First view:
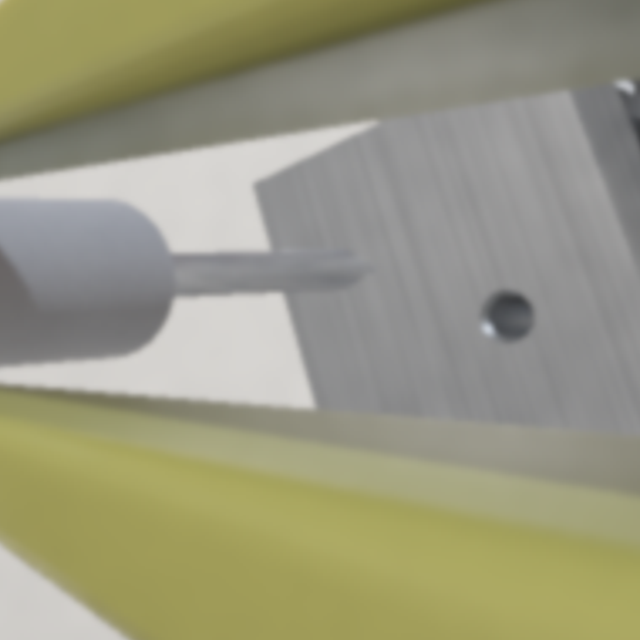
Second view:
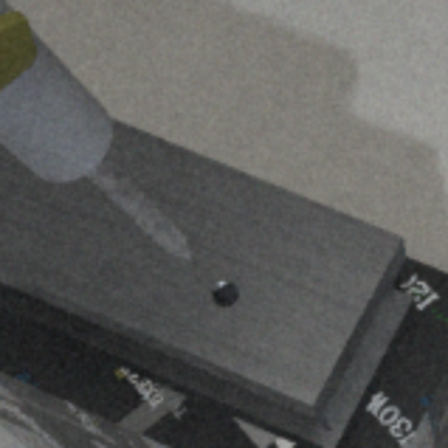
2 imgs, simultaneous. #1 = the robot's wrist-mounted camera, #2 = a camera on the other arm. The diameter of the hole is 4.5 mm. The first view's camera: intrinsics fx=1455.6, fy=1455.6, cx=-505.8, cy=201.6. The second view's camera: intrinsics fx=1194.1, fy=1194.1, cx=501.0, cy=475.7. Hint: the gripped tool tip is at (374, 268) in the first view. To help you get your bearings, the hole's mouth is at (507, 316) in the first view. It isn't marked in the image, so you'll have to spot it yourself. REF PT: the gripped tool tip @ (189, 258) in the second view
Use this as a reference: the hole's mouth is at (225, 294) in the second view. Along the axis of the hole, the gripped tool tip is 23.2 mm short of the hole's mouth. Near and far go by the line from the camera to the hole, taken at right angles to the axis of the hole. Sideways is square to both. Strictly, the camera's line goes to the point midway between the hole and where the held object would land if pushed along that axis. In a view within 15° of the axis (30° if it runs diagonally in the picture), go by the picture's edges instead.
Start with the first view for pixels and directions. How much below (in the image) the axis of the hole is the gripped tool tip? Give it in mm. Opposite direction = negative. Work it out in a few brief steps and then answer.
Tip at (374, 268), hole at (507, 316)
Gap along the axis ≈ 23.2 mm
Pushed straight in, it lands at (544, 283)
Its miss has a component of 35.8 px toward the top of the picture
Scale that way ≈ 10.11 px/mm
Offset = 35.8 / 10.11 = 3.5 mm
Answer: -3.5
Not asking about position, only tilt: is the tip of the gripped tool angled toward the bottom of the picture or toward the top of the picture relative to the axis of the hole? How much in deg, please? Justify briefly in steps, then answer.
Tip at (374, 268)
30 mm back along its center line: (166, 275)
If it were straight, that would be at (120, 244)
The difference has a component of 27.4 px toward the bottom of the picture
At about 11.98 px/mm, that's 27.4 / 11.98 = 2.3 mm
Its back end leans asin(2.3 / 30) = 4° that way, so its tip points toward the top of the picture
Answer: Up, 4°
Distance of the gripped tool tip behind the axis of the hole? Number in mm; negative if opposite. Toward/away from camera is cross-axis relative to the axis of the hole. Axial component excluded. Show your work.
The first view: tip at (374, 268), hole at (507, 316)
The second view: tip at (189, 258), hole at (225, 294)
Let g be the gap along the axis, d the offset away from the first view's camera, and s the offset downward in the first view
s ≈ -3.5 mm
In the first view it looks 10.3 mm out along the axis: 0.56 g + 0.83 d + 0.01 s = 10.3
In the second view it looks -2.4 mm across the axis (right is positive): 0.97 d - 0.24 s = -2.4
Solving: g = 23.4 mm, d = -3.3 mm
Answer: -3.3
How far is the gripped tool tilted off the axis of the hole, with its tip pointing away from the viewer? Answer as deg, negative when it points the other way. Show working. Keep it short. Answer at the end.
If it were straight, the gripped tool would be seen about 38° from end-on
It's seen about 29° from end-on
Its back end leans 38 - 29 = 9° toward the viewer, so its tip points away from the viewer
Answer: 9
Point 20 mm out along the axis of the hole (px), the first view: (362, 304)
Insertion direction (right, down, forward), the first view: [0.93, 0.08, 0.35]
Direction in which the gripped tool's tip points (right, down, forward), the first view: [0.87, 0.00, 0.50]
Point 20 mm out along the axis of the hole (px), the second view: (197, 241)
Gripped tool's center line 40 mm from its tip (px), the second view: (59, 130)
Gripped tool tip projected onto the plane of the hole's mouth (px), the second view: (222, 318)
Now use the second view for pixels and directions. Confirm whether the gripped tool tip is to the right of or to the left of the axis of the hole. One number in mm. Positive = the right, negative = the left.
-2.5
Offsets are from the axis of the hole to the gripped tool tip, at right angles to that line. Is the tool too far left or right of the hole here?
left
